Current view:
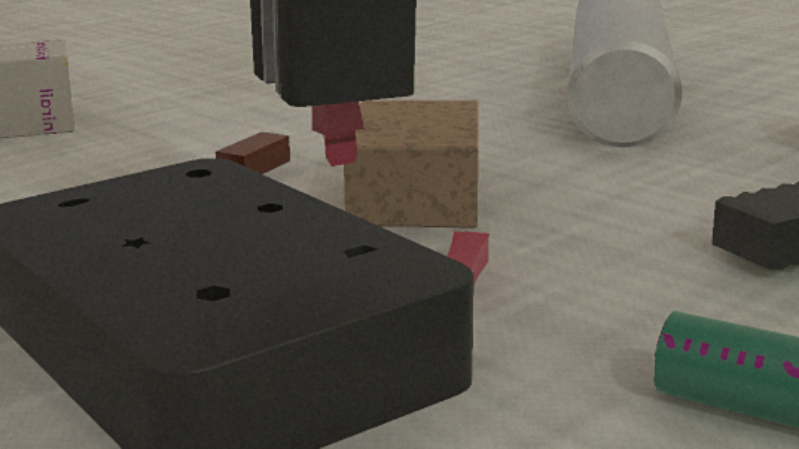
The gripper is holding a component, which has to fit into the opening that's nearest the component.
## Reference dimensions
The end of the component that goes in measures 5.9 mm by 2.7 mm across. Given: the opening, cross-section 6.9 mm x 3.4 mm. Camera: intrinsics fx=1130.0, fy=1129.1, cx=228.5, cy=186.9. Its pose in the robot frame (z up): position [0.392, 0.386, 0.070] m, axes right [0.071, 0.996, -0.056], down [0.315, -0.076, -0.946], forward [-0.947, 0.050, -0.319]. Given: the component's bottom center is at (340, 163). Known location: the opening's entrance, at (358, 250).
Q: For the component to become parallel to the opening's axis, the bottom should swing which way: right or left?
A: left
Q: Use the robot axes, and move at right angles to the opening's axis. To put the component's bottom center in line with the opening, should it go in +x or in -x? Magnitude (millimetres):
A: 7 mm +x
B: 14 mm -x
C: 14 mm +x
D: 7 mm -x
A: A
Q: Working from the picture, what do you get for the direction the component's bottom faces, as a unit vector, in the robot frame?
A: [0.08, 0.05, -1.00]
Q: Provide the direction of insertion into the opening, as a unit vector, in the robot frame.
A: [0.00, 0.00, -1.00]
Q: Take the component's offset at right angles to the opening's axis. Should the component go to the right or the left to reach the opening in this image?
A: The right
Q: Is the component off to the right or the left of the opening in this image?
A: The left
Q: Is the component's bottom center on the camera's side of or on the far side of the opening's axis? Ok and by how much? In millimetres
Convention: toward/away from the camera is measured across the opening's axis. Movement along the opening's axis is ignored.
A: 6 mm to the far side
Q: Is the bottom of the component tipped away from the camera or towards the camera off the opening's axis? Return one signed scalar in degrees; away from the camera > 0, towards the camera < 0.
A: -4
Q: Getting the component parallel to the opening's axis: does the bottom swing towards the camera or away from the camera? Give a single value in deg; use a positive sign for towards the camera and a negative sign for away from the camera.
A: -4
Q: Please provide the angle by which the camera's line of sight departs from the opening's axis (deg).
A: 68
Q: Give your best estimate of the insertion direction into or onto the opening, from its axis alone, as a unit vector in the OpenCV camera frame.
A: [0.06, 0.95, 0.32]
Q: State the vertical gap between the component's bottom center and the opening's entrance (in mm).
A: 15
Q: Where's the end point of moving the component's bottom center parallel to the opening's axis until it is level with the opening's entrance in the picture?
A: (342, 238)
